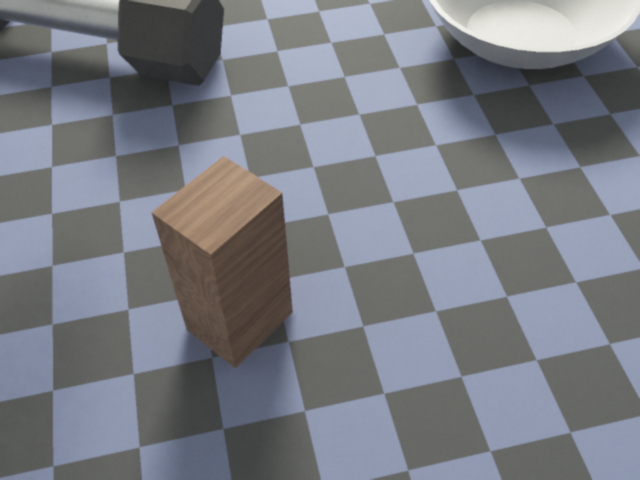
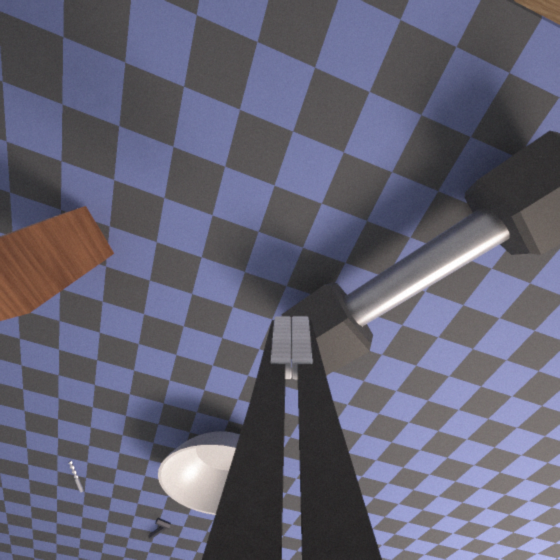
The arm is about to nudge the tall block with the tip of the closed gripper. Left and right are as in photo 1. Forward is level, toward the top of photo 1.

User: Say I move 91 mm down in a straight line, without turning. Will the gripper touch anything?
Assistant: Yes
